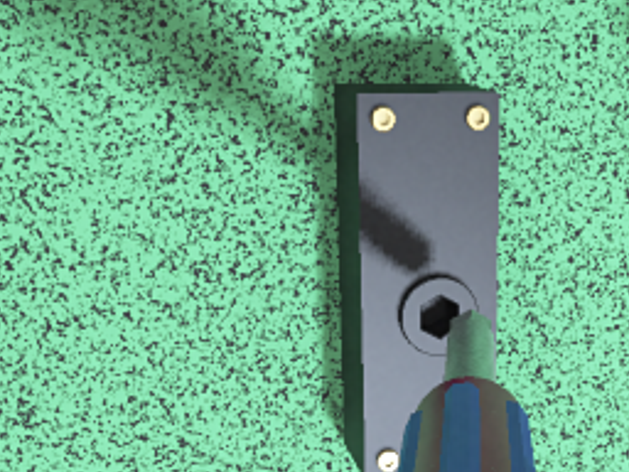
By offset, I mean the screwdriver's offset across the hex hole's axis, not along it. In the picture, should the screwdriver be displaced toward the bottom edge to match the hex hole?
Yes
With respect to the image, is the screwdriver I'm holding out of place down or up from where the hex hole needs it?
up
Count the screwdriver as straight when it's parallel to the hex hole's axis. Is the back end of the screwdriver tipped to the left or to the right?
left
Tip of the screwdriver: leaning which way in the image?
Right
